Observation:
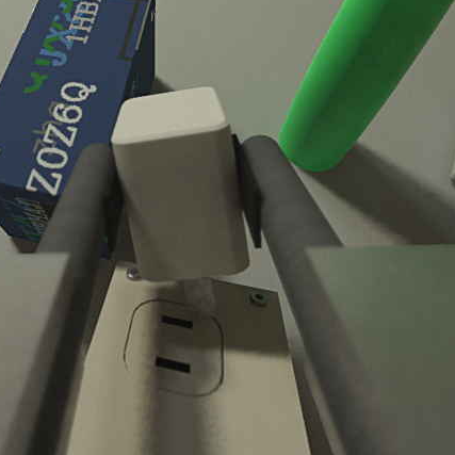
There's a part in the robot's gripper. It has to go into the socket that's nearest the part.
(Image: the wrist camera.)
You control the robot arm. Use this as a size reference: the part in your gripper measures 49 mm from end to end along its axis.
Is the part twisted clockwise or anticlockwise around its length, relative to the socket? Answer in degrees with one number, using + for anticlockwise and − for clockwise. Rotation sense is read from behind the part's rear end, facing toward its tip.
+6

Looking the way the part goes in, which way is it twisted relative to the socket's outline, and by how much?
Counterclockwise, 6°

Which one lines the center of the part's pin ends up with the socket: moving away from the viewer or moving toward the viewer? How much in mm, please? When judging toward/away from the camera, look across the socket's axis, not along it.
toward, 14 mm

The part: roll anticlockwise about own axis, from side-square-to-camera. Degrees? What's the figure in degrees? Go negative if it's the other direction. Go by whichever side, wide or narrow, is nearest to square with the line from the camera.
-3

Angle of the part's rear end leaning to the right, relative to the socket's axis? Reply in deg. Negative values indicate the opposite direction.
-16

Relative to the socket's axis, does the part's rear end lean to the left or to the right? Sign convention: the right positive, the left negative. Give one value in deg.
-16

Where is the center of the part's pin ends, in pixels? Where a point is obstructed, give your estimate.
[201, 298]

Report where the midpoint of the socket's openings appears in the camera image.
[175, 342]

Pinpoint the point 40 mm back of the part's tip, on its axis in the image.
[175, 148]

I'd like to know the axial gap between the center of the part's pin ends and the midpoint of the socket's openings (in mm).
2 mm

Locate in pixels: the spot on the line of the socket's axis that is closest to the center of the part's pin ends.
[176, 333]

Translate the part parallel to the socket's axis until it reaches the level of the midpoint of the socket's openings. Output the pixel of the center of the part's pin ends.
[200, 305]
